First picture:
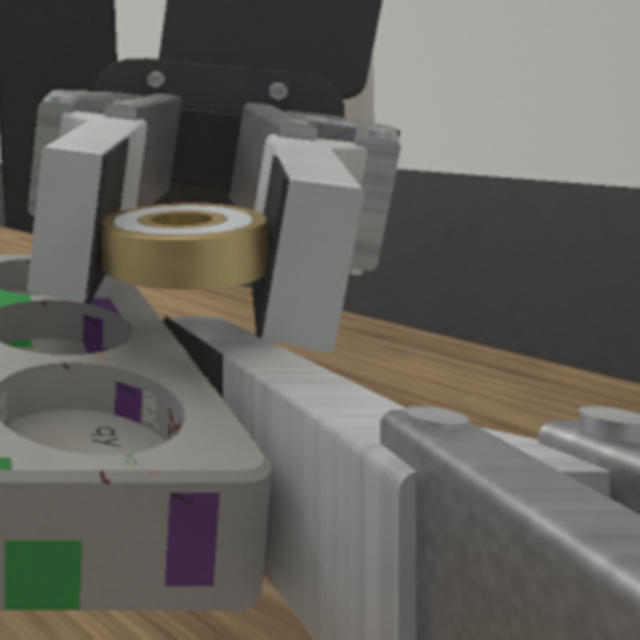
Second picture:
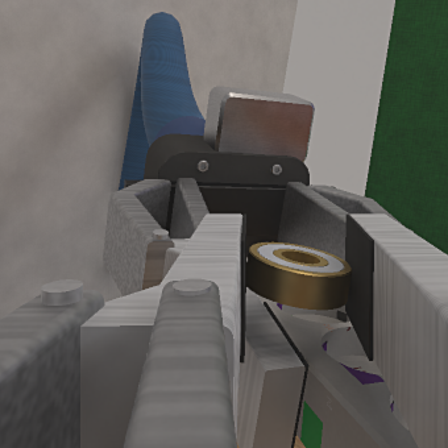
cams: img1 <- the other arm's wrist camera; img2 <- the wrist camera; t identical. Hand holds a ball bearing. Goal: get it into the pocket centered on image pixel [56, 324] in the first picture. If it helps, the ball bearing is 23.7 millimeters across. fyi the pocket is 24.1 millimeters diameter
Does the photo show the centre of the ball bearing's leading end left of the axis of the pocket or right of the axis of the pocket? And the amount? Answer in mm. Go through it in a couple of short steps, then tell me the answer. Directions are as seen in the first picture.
Leading end at [183, 265], pocket at [56, 324]
Gap along the axis ≈ 12.1 mm
Pushed straight in, it lands at [179, 342]
Its miss has a component of 122.8 px right
Scale that way ≈ 6.52 px/mm
Offset = 122.8 / 6.52 = 18.8 mm
Answer: Right, 18.8 mm
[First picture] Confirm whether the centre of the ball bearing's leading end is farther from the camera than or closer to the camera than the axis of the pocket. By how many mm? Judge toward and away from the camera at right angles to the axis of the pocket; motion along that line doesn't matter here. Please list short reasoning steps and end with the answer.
The first picture: leading end at [183, 265], pocket at [56, 324]
The second picture: leading end at [295, 288], pocket at [374, 348]
Let g be the gap along the axis, d the offset away from the first picture's camera, and s the offset to the right in the first picture
s ≈ 18.9 mm
In the first picture it looks 9.7 mm out along the axis: 0.93 g + 0.36 d - 0.03 s = 9.7
In the second picture it looks 9.3 mm out along the axis: 0.92 g - 0.36 d - 0.15 s = 9.3
Solving: g = 12.1 mm, d = -2.8 mm
Answer: Closer, 2.8 mm
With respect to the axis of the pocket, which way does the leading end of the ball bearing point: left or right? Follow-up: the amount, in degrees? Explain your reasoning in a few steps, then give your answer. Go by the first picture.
Leading end at [183, 265]
10 mm back along its center line: [180, 200]
If it were straight, that would be at [186, 200]
The difference has a component of 6.2 px left
At about 7.07 px/mm, that's 6.2 / 7.07 = 0.9 mm
Its rear end leans asin(0.9 / 10) = 5° that way, so its leading end points right
Answer: Right, 5 degrees
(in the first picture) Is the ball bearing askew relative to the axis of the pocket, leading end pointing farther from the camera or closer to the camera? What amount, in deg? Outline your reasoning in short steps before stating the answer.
If it were straight, the ball bearing would be seen about 74° from end-on
It's seen about 74° from end-on
Its rear end leans 74 - 74 = 0°
Answer: 0 degrees
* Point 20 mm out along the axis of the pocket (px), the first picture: [59, 204]
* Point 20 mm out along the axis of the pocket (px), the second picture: [382, 260]
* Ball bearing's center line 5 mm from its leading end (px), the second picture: [298, 266]
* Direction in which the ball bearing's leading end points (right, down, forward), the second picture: [-0.18, 0.98, -0.01]
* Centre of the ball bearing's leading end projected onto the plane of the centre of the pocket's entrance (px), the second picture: [290, 341]
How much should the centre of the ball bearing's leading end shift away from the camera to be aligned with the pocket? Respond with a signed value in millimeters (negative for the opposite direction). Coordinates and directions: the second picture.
3.3
